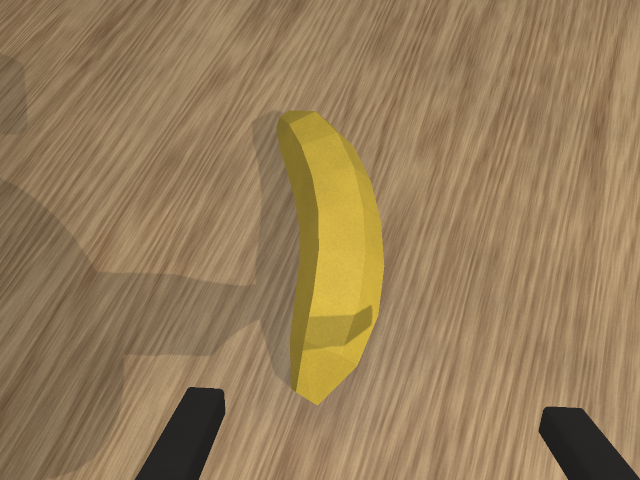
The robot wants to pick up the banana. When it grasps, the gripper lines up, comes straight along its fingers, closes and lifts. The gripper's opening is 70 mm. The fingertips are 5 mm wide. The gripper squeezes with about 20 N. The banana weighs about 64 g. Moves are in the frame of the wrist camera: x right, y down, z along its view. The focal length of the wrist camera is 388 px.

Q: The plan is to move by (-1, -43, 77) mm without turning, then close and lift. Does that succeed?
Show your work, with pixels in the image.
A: Open fingertips: (267, 225) and (432, 230)
Their height above the table: 6 mm
Way in: clear.
The fingers overlap it by 31 mm from their tips.
Width at the pads: 32 mm
Once gripped, the pads press on it head-on.
Weight: about 64 g
Center of mass: (329, 227)
The pads can hold that.
Answer: Yes.
